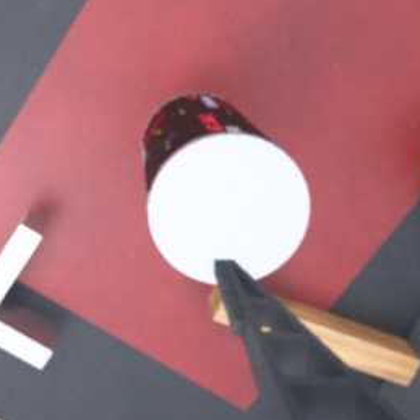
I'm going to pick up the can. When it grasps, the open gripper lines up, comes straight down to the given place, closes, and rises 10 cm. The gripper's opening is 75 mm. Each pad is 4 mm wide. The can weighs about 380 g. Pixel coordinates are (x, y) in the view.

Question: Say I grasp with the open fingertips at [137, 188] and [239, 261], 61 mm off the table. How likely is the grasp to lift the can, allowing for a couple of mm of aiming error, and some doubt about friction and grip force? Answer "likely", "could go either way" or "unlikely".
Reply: unlikely
